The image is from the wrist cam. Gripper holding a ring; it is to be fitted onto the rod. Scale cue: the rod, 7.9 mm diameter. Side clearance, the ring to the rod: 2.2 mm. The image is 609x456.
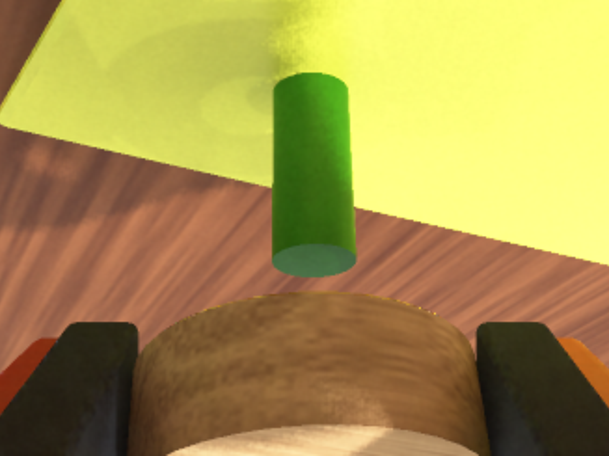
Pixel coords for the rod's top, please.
(314, 261)
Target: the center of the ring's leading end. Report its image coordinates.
(304, 372)
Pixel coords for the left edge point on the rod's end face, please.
(272, 262)
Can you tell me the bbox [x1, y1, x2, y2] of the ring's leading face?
[133, 289, 473, 437]
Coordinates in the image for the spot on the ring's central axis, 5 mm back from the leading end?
(307, 429)
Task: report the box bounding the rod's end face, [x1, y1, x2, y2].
[272, 244, 356, 277]
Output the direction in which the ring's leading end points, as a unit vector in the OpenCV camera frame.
[-0.04, -0.72, 0.69]
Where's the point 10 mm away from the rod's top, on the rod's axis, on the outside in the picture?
(316, 369)
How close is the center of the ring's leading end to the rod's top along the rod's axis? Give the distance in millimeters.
9.7 mm
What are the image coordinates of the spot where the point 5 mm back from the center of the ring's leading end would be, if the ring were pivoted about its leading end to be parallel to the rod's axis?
(305, 431)
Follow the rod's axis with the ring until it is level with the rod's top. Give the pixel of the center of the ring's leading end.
(303, 268)
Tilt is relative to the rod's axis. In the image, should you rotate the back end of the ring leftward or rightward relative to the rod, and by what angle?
Leftward, 2°
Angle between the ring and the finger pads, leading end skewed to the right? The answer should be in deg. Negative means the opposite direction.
-3
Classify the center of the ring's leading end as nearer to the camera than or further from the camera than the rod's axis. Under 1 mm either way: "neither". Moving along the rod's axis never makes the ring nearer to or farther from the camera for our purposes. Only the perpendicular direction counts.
further
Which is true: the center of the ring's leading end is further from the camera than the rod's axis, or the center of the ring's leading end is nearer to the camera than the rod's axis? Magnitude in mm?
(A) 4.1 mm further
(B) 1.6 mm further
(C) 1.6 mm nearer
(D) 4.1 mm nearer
B
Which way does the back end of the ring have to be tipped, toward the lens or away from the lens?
Away from the lens
